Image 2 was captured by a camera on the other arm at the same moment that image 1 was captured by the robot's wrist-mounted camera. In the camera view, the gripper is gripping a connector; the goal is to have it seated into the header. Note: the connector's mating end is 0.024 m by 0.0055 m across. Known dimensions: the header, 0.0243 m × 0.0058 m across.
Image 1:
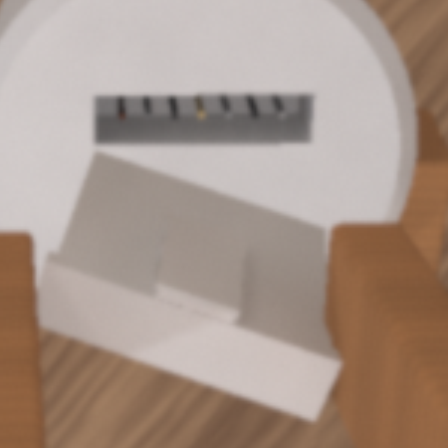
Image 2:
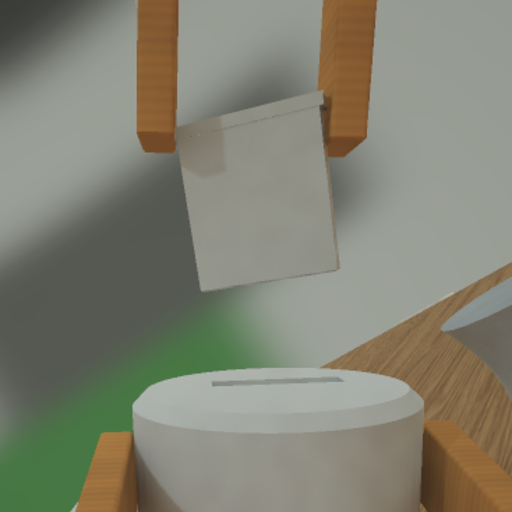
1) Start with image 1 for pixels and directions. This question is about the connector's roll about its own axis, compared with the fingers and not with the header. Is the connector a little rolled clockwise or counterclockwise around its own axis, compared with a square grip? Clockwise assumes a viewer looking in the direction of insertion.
clockwise
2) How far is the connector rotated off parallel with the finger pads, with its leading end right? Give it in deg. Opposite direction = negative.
11
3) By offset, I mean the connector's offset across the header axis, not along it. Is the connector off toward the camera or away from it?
away
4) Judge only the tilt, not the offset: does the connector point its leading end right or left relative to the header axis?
right
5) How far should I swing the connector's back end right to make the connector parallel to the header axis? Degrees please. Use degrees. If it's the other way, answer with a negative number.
7
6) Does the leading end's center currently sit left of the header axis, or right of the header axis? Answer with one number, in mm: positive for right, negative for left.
-2.3
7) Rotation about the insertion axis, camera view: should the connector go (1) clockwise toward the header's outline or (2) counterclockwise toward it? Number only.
2
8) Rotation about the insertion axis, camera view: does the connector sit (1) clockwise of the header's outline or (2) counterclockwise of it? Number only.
1
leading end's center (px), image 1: (200, 211)
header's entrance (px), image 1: (202, 119)
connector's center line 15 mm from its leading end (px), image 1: (190, 275)
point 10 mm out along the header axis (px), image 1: (209, 149)
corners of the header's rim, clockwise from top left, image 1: (94, 95), (314, 93), (311, 143), (94, 145)
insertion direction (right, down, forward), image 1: [0.06, -0.39, 0.92]
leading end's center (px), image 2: (269, 281)
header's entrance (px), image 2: (276, 381)
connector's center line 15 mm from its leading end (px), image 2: (257, 192)
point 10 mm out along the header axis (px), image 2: (276, 327)
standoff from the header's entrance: 18.5 mm
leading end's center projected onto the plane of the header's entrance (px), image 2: (270, 384)
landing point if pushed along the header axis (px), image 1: (188, 150)
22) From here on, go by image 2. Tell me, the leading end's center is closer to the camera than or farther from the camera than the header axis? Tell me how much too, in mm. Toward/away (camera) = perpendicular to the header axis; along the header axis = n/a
3.8 mm closer
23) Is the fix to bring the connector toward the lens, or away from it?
Away from the lens, 3.8 mm.
